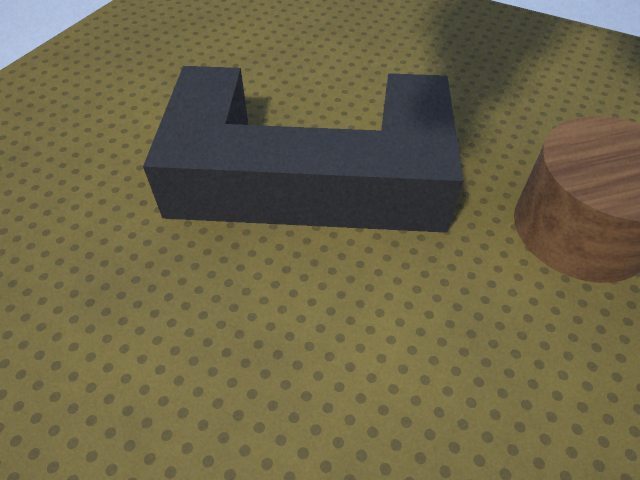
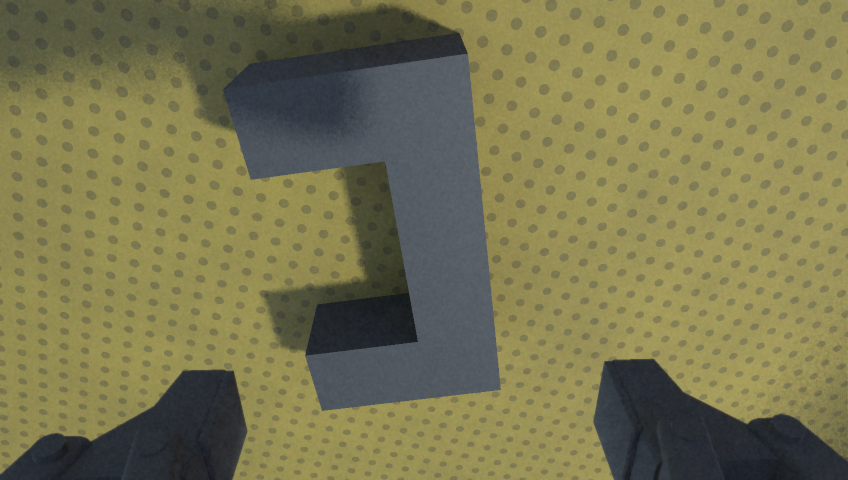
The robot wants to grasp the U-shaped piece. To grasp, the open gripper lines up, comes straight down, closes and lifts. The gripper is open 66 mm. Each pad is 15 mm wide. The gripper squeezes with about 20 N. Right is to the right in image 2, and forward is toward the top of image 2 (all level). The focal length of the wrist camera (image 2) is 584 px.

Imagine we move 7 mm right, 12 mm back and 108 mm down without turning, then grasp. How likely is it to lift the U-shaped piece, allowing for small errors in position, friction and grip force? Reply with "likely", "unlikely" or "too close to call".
likely

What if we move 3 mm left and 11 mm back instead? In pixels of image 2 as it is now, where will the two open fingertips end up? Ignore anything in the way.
(234, 441) and (574, 432)

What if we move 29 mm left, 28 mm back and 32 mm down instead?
(175, 392) and (434, 386)
